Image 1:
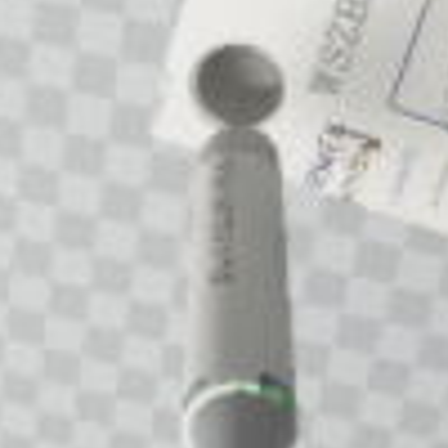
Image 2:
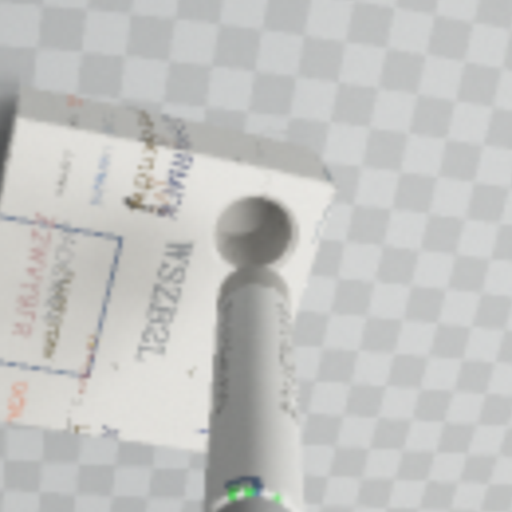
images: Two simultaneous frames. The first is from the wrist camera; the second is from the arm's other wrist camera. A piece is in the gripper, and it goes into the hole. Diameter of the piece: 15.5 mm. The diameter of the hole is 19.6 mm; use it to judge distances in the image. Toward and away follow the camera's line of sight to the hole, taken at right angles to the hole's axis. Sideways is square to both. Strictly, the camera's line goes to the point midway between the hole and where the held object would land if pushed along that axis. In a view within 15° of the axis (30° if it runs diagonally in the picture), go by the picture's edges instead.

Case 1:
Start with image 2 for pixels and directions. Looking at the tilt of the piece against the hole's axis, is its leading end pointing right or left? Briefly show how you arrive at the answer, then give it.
Leading end at (253,296)
50 mm back along its center line: (253,415)
If it were straight, that would be at (300,415)
The difference has a component of 42.5 px left
At about 5.7 px/mm, that's 42.5 / 5.7 = 7.5 mm
Its rear end leans asin(7.5 / 50) = 9° that way, so its leading end points right
Answer: right
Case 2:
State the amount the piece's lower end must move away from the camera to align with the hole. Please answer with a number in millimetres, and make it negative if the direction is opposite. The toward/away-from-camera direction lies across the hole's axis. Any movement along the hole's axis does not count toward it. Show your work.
Image 2: leading end at (253,296), hole at (253,236)
Image 1: leading end at (239,160), hole at (239,88)
Let g be the gap along the axis, d the offset away from image 2's camera, and s the offset to the right in image 2
s ≈ -5.3 mm
In image 2 it looks 11.8 mm out along the axis: 0.4 g + 0.91 d + 0.02 s = 11.8
In image 1 it looks 12.4 mm out along the axis: 0.39 g - 0.67 d + 0.63 s = 12.4
Solving: g = 35.8 mm, d = -2.7 mm
Answer: 2.7
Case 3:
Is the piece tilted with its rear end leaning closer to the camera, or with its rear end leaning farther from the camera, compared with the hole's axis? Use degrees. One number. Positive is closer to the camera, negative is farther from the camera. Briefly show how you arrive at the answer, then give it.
Leading end at (253,296)
50 mm back along its center line: (253,415)
If it were straight, that would be at (300,415)
The difference has a component of 15.7 px closer to the camera
At about 4.78 px/mm, that's 15.7 / 4.78 = 3.3 mm
Its rear end leans asin(3.3 / 50) = 4° that way, so its leading end points farther from the camera
Answer: 4
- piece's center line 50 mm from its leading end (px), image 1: (239,297)
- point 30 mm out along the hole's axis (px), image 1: (214,143)
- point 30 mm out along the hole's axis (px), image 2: (276,286)
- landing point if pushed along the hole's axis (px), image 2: (229,235)
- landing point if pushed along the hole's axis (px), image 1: (266,93)
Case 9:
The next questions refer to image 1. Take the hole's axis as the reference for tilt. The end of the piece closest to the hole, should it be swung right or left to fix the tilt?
It should be swung right.
